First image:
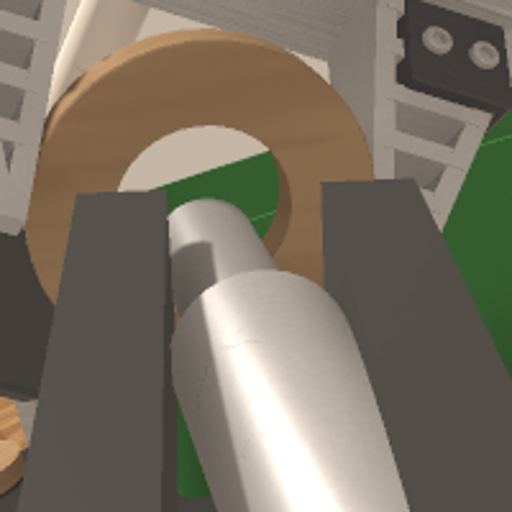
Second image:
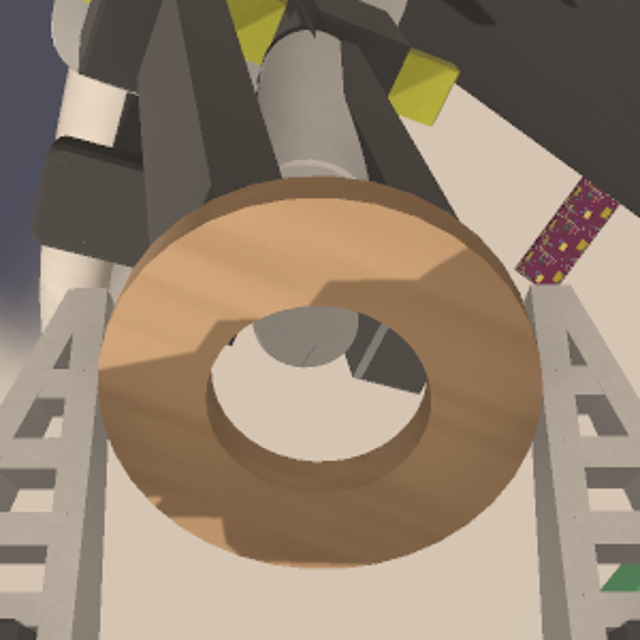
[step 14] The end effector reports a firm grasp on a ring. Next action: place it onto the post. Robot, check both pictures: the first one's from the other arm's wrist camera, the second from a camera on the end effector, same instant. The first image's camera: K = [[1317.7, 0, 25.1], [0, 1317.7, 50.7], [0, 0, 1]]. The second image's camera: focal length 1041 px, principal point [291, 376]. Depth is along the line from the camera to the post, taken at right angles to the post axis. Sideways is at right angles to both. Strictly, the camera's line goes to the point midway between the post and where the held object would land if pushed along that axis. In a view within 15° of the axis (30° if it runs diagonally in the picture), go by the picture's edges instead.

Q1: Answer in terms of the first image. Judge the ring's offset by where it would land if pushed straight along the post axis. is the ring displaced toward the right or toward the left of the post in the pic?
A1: toward the right

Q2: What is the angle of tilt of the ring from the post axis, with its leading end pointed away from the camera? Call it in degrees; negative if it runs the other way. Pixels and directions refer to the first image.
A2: +1
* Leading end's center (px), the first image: [202, 211]
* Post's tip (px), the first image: [204, 245]
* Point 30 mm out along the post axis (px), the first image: [164, 166]
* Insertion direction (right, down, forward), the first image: [0.07, 0.26, -0.96]
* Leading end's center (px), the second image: [319, 375]
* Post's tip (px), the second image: [305, 322]
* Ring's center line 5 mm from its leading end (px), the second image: [318, 399]
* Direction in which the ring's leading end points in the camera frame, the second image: [0.04, -0.54, 0.84]
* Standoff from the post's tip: 11 mm
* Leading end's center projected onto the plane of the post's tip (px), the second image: [318, 329]
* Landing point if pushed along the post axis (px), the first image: [219, 242]

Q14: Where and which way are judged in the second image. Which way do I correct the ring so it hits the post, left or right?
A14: left
